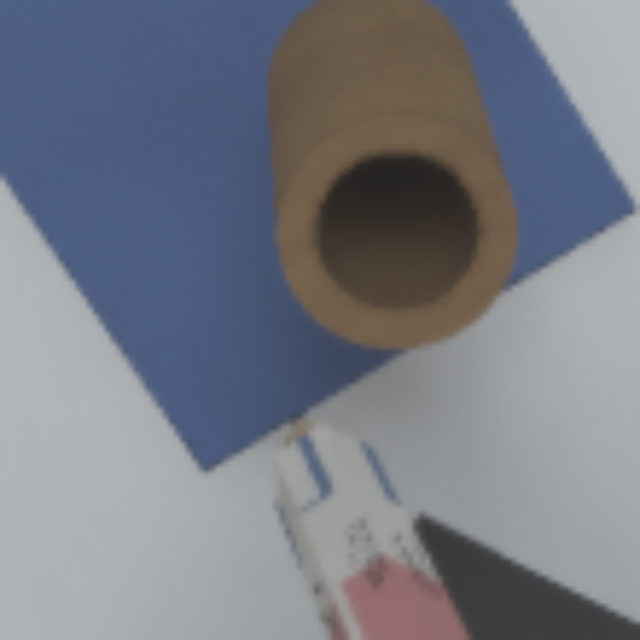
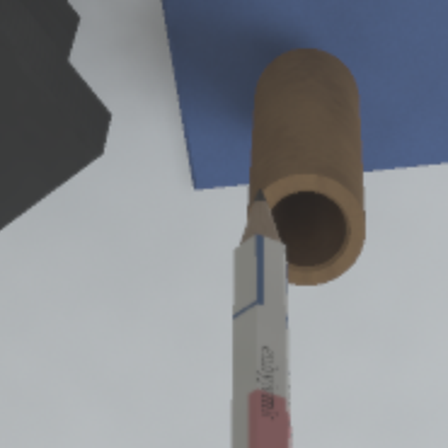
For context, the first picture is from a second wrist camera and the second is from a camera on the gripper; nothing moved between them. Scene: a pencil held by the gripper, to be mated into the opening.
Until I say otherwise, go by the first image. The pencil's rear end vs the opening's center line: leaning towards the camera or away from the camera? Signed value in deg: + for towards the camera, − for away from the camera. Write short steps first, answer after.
If it were straight, the pencil would be seen about 18° from end-on
It's seen about 15° from end-on
Its rear end leans 18 - 15 = 3° towards the camera, so its leading end points away from the camera
Answer: 3
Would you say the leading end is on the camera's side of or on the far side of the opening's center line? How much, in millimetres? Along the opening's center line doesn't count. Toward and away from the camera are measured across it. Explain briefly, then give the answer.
The first image: leading end at (297, 420), opening at (398, 234)
The second image: leading end at (260, 191), opening at (306, 231)
Let g be the gap along the axis, d the offset away from the first image's camera, and s the offset to the right in the first image
s ≈ -9.3 mm
In the first image it looks 12.3 mm out along the axis: 0.27 g + 0.96 d + 0.06 s = 12.3
In the second image it looks -5.4 mm out along the axis: 0.45 g - 0.28 d + 0.85 s = -5.4
Solving: g = 11.8 mm, d = 10.1 mm
Answer: Far side, 10.1 mm
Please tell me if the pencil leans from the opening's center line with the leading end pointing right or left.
Left
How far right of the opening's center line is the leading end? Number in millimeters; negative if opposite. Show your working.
Leading end at (297, 420), opening at (398, 234)
Gap along the axis ≈ 11.9 mm
Pushed straight in, it lands at (294, 373)
Its miss has a component of 120.5 px left
Scale that way ≈ 12.92 px/mm
Offset = 120.5 / 12.92 = 9.3 mm
Answer: -9.3
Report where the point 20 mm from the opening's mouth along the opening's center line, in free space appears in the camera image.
(411, 307)
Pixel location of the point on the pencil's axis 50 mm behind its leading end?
(385, 614)
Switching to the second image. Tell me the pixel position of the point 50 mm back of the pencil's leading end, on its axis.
(261, 412)
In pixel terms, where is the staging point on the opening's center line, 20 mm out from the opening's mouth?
(305, 295)
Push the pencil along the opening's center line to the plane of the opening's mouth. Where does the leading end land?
(262, 156)
